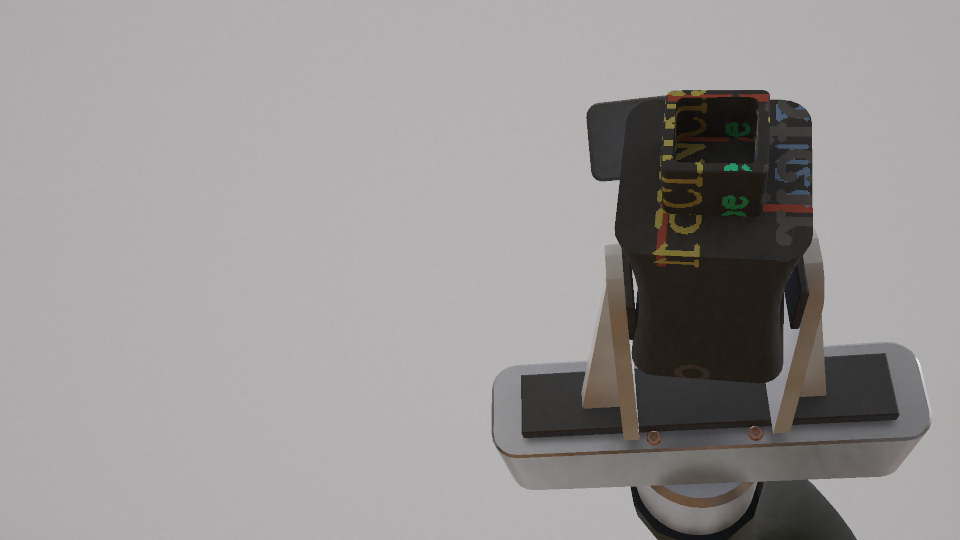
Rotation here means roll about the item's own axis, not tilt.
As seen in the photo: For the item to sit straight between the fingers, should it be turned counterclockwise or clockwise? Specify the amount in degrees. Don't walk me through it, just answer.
counterclockwise, 9 degrees

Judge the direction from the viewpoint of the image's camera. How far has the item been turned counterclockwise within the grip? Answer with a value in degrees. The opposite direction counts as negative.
-9

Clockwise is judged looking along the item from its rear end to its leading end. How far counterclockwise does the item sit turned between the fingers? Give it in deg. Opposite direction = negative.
9

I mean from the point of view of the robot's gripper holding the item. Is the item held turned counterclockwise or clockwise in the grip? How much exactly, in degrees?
counterclockwise, 9 degrees
